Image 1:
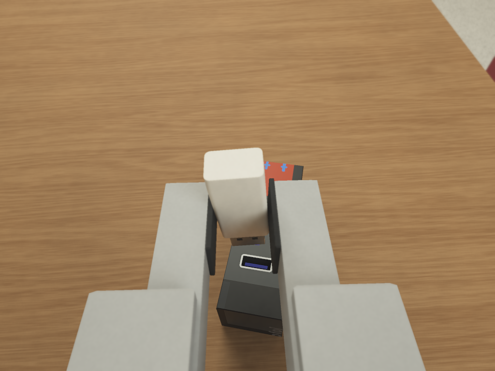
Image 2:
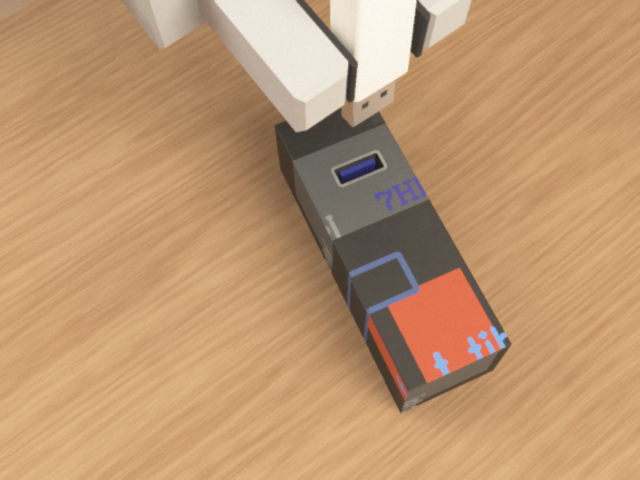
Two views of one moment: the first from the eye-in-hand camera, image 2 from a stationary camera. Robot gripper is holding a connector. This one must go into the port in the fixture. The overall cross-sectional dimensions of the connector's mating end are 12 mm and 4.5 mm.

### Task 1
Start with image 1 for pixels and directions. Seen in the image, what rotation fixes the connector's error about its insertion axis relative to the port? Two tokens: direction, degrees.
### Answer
clockwise 12
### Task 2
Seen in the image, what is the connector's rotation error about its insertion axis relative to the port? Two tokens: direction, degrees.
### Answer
anticlockwise 12
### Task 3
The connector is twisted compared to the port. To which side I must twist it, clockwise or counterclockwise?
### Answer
Clockwise
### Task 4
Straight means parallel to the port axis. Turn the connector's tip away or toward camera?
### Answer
toward
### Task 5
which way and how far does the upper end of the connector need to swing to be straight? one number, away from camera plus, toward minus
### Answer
+4°
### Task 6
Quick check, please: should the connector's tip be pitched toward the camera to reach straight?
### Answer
Yes
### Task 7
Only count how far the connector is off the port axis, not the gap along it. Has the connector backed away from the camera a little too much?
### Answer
No
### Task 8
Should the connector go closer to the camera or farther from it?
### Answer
Farther
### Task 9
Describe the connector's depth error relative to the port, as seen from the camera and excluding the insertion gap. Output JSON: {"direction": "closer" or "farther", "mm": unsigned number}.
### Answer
{"direction": "closer", "mm": 1.4}
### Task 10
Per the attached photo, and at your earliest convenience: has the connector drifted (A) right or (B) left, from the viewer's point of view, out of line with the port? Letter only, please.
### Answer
B
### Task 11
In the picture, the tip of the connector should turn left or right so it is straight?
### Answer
left
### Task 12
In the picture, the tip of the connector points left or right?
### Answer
right
